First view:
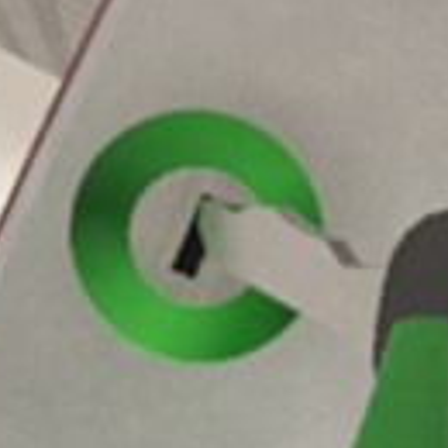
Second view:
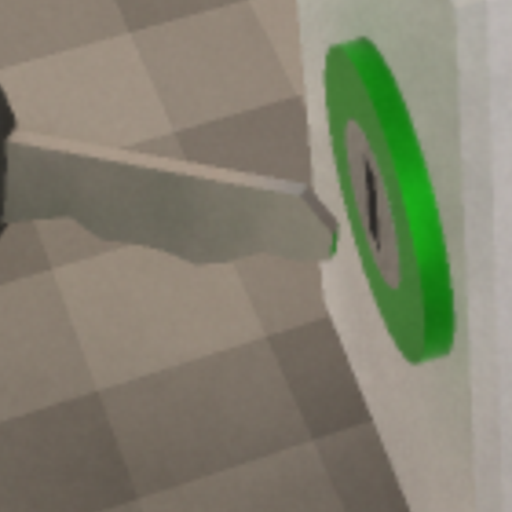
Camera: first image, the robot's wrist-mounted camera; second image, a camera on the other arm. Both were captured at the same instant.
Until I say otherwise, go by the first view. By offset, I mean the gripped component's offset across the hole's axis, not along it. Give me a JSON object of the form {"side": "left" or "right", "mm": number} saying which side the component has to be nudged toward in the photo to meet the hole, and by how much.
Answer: {"side": "left", "mm": 0.6}

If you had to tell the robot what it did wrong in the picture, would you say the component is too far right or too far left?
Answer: I'd say it's too far right.

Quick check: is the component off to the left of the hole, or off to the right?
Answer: It's off to the right.

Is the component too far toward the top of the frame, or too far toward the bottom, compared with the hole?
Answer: Too far toward the top

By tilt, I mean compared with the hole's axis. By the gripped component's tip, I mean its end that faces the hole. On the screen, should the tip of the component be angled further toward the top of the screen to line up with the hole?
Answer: No

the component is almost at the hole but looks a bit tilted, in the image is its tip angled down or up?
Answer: its tip is angled up.

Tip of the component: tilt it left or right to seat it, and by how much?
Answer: Right by 27.2°

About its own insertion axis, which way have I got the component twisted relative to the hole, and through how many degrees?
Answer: Counterclockwise, through 19.8 degrees.
